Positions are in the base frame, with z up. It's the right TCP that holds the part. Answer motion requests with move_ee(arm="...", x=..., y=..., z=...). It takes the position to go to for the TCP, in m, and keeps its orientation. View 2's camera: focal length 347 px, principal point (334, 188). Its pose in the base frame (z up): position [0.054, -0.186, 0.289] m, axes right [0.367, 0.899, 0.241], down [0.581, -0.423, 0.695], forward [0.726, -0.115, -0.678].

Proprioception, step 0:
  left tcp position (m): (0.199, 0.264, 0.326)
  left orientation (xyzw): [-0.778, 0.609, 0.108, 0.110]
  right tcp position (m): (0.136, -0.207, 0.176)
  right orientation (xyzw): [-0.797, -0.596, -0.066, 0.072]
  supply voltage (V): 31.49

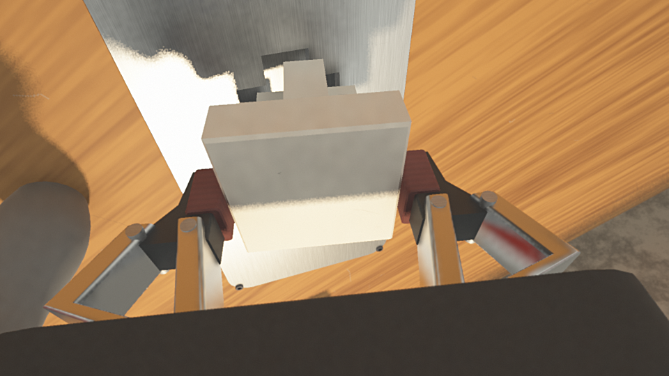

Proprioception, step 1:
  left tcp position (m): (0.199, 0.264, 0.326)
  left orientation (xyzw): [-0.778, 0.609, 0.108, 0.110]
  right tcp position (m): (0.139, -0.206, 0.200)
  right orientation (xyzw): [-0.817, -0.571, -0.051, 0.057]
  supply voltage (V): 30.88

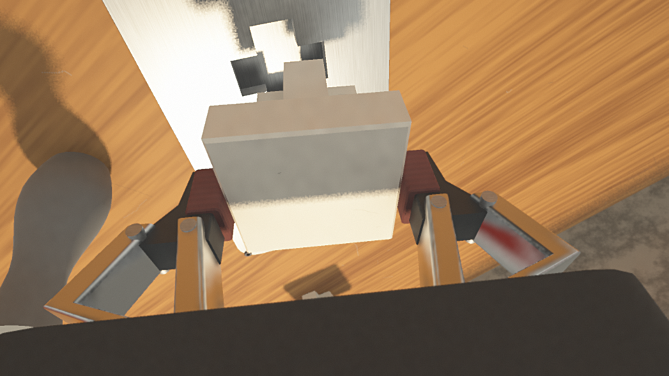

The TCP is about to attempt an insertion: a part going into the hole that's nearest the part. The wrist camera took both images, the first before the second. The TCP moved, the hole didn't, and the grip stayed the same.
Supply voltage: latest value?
30.88 V
